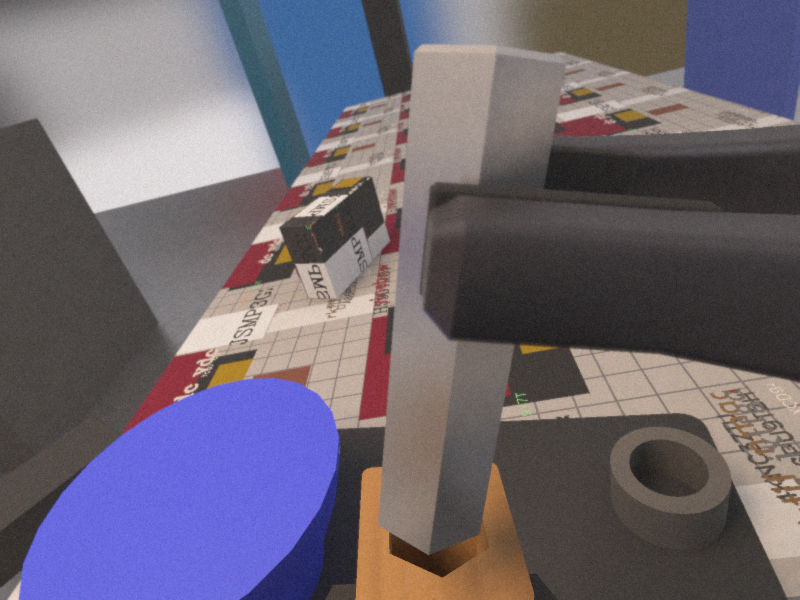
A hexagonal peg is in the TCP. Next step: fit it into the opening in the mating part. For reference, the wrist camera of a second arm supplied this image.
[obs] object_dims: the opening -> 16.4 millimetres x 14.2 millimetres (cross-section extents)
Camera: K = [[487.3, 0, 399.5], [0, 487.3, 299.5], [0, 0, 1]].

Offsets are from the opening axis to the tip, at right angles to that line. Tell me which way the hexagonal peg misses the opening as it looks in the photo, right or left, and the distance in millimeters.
Left, 1.1 millimeters
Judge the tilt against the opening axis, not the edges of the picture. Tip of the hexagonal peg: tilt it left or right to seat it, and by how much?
Right by 6°
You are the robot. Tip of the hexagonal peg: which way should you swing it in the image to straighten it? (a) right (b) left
a
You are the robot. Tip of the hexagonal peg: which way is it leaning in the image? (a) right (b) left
b
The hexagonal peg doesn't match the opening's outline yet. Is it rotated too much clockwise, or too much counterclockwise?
It's rotated too much clockwise.
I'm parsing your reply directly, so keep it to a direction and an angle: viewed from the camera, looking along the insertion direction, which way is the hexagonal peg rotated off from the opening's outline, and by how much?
clockwise 5°
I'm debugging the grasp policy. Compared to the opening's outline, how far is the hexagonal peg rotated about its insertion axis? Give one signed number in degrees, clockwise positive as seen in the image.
5°
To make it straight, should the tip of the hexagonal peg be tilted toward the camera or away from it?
The tip should be tilted 3° away from the camera.
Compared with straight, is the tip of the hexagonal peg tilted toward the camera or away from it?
The tip is tilted 3° toward the camera.
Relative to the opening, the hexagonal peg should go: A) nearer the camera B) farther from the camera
B
